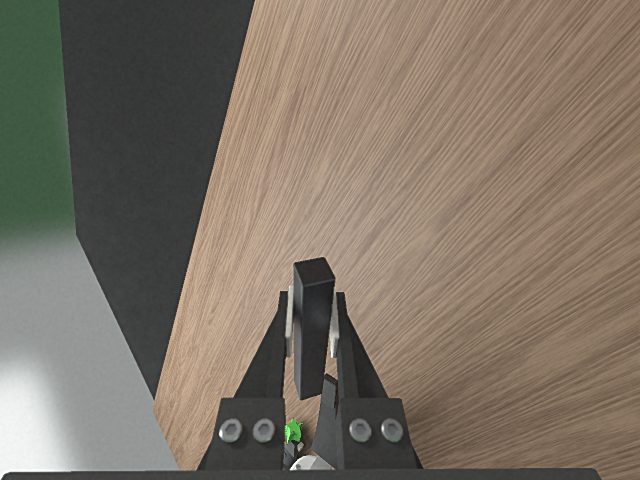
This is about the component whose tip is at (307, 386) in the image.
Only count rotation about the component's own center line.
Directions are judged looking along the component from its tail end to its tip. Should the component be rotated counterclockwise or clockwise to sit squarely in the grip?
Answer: Clockwise

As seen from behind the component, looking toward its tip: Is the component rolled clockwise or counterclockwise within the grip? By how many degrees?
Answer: Counterclockwise, 18.0°

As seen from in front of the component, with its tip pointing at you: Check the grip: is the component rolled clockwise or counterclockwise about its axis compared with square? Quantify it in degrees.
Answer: Clockwise, 18.0°
